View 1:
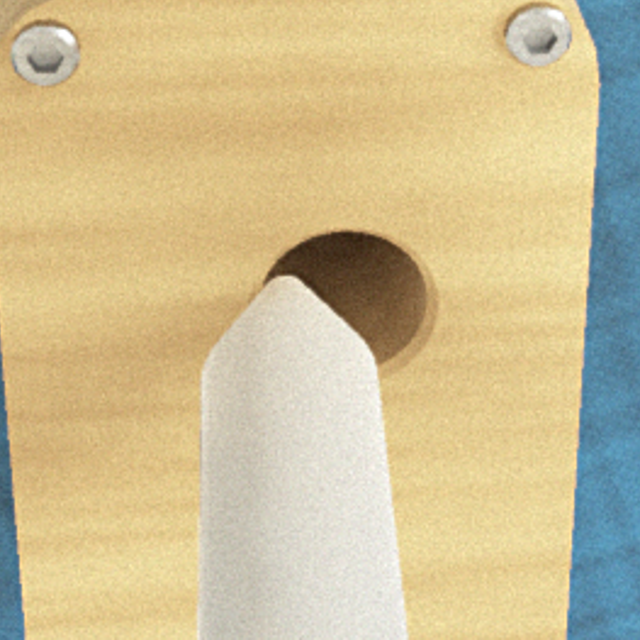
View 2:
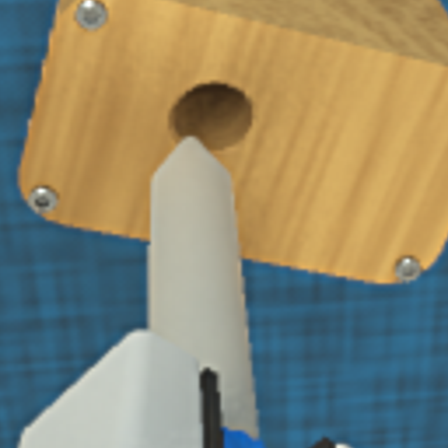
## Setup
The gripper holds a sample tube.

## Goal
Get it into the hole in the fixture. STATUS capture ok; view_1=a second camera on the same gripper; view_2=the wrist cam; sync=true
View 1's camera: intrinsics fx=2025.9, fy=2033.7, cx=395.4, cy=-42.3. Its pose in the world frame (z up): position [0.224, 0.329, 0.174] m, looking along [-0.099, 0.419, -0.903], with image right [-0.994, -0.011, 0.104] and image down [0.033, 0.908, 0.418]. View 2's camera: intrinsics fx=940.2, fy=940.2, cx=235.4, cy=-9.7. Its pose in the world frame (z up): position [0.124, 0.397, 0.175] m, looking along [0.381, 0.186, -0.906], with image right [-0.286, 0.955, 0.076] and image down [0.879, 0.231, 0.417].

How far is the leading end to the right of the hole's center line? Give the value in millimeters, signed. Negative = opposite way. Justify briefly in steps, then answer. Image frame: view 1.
Leading end at (284, 293), hole at (343, 309)
Gap along the axis ≈ 1.5 mm
Pushed straight in, it lands at (283, 283)
Its miss has a component of 56.1 px left
Scale that way ≈ 11.64 px/mm
Offset = 56.1 / 11.64 = 4.8 mm
Final answer: -4.8
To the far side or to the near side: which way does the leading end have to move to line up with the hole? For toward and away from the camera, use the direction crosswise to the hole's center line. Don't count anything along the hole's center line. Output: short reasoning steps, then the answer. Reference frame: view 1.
View 1: leading end at (284, 293), hole at (343, 309)
View 2: leading end at (189, 144), hole at (213, 120)
Let g be the gap along the axis, d the offset away from view 1's camera, and s the offset to the right in view 1
s ≈ -4.8 mm
In view 1 it looks -2.1 mm out along the axis: 0.57 g + 0.82 d + 0.02 s = -2.1
In view 2 it looks -4.7 mm across the axis (right is positive): 0.96 d + 0.27 s = -4.7
Solving: g = 1.6 mm, d = -3.5 mm
Final answer: Far side
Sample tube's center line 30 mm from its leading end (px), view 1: (297, 532)
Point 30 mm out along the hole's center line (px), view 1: (376, 546)
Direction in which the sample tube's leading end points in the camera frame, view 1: [-0.08, -0.42, 0.90]
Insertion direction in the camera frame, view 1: [-0.10, -0.42, 0.90]
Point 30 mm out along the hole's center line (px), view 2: (223, 225)
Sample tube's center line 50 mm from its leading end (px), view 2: (199, 361)
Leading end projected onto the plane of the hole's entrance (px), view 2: (189, 140)
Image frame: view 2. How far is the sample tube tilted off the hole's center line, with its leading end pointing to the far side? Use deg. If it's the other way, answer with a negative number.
-1
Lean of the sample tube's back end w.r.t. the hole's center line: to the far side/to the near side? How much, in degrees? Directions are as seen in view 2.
Far side, 1°
